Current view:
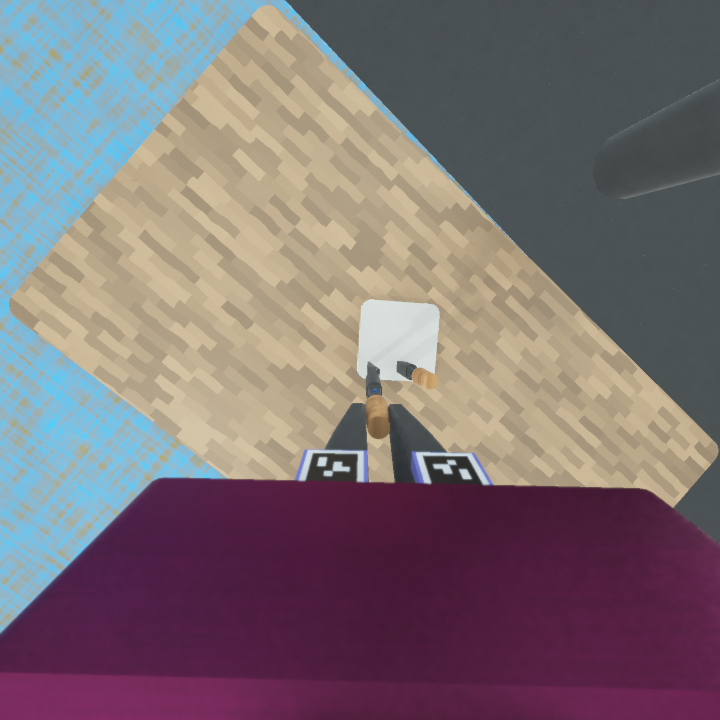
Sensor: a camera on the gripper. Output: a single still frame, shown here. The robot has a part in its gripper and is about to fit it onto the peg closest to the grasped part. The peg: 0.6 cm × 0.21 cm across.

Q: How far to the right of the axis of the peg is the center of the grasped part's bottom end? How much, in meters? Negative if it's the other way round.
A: -0.0053

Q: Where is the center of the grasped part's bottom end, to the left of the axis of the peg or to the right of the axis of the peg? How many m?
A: left, 0.0053 m

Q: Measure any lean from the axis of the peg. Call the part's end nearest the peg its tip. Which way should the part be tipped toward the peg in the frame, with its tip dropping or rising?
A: dropping

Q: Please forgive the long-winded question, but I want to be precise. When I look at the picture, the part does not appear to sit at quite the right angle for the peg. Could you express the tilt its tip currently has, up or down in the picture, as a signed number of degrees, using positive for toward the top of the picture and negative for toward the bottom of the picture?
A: +7°

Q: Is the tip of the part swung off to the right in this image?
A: Yes.

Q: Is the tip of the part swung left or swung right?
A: It's swung right.
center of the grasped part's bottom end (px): (371, 373)
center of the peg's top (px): (378, 373)
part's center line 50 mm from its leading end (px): (374, 395)
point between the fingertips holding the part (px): (376, 411)
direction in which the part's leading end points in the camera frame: [0.00, -0.21, 0.98]
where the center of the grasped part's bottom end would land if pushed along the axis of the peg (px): (371, 373)
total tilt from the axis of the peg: 9°
